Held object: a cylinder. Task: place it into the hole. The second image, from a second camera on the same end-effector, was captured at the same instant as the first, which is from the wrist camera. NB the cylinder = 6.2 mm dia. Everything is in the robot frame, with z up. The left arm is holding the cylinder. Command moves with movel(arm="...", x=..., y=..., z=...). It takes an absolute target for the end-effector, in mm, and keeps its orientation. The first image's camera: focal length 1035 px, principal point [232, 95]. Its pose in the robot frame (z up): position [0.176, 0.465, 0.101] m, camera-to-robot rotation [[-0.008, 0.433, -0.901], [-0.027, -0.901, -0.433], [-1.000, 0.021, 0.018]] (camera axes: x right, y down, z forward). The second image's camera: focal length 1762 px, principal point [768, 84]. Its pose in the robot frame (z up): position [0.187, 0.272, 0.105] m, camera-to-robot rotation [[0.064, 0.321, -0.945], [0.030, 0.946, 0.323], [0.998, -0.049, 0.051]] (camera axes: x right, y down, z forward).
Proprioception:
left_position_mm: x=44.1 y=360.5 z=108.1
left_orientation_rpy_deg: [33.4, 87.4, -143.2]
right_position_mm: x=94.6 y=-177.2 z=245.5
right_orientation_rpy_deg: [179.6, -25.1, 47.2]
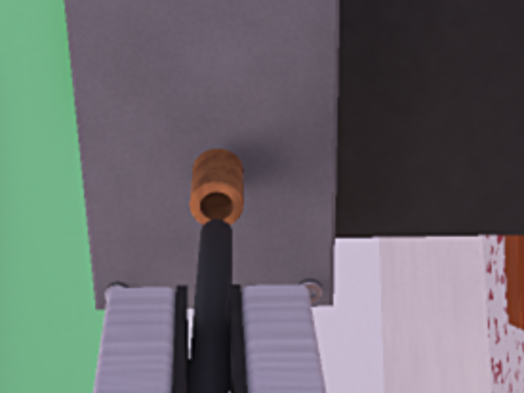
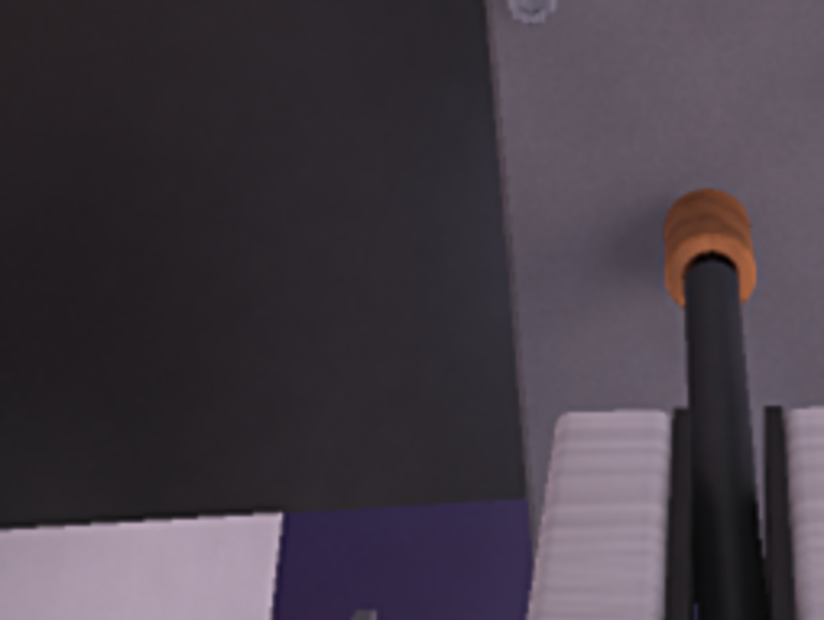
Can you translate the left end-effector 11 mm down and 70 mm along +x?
movel(arm="left", x=114.1, y=360.5, z=97.1)
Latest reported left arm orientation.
[33.4, 87.4, -143.2]
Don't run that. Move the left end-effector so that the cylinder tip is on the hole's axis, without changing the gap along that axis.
movel(arm="left", x=44.1, y=362.5, z=108.2)
